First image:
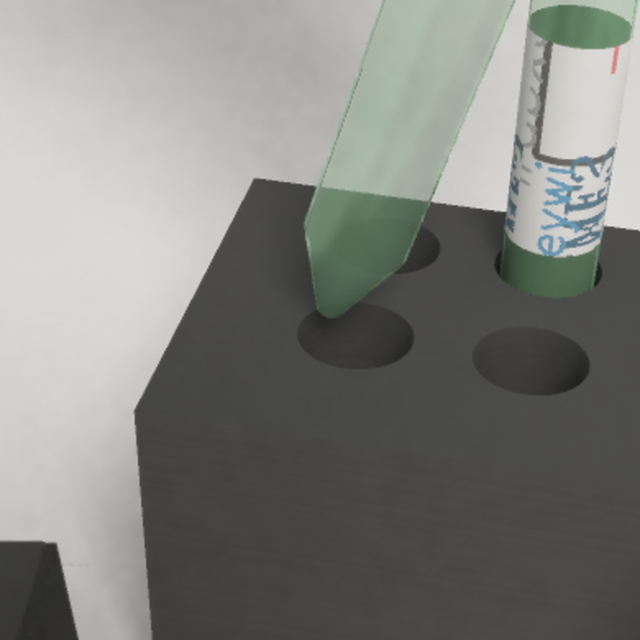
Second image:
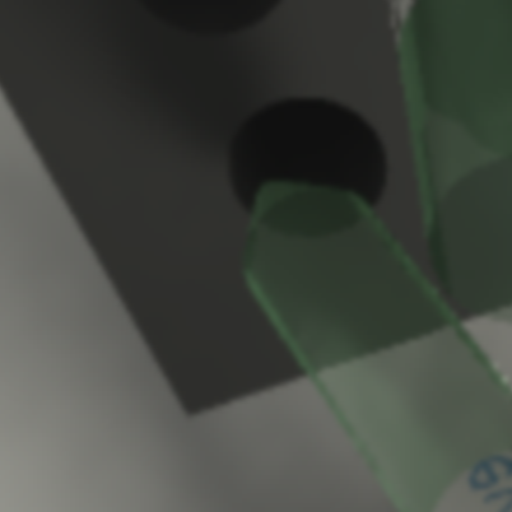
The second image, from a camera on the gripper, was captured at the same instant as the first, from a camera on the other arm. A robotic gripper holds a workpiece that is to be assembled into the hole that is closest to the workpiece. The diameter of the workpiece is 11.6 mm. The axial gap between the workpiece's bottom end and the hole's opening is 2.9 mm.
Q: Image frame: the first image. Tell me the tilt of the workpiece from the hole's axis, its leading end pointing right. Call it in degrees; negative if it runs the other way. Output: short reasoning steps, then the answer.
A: Leading end at (329, 309)
30 mm back along its center line: (415, 85)
If it were straight, that would be at (335, 55)
The difference has a component of 81.0 px right
At about 10.13 px/mm, that's 81.0 / 10.13 = 8.0 mm
Its back end leans asin(8.0 / 30) = 15° that way, so its leading end points left
So: -15

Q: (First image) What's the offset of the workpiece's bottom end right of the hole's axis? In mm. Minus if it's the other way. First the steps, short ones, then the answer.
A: Leading end at (329, 309), hole at (355, 335)
Gap along the axis ≈ 2.9 mm
Pushed straight in, it lands at (328, 330)
Its miss has a component of 27.5 px left
Scale that way ≈ 8.84 px/mm
Offset = 27.5 / 8.84 = 3.1 mm
So: -3.1

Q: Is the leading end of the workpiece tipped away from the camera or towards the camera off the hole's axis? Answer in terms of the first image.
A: Away

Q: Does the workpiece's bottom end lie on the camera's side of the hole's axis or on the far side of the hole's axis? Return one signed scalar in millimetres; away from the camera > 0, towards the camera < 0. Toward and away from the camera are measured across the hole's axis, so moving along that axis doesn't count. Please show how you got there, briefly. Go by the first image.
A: The first image: leading end at (329, 309), hole at (355, 335)
The second image: leading end at (273, 197), hole at (308, 168)
Let g be the gap along the axis, d the offset away from the first image's camera, and s the offset to the right in the first image
s ≈ -3.1 mm
In the first image it looks 2.7 mm out along the axis: 0.82 g + 0.57 d + 0.01 s = 2.7
In the second image it looks 2.3 mm out along the axis: 0.48 g - 0.76 d - 0.43 s = 2.3
Solving: g = 2.9 mm, d = 0.6 mm
So: 0.6

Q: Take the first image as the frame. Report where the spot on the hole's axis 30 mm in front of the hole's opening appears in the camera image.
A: (365, 87)

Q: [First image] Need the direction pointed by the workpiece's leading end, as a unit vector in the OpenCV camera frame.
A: [-0.33, 0.65, 0.68]

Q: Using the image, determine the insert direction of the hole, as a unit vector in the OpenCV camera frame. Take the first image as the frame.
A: [-0.07, 0.76, 0.65]

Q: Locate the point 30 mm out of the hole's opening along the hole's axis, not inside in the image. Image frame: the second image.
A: (323, 365)

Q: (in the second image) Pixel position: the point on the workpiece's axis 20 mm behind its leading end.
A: (354, 309)

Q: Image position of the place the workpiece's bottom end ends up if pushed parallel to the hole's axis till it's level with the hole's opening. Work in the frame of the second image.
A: (272, 179)
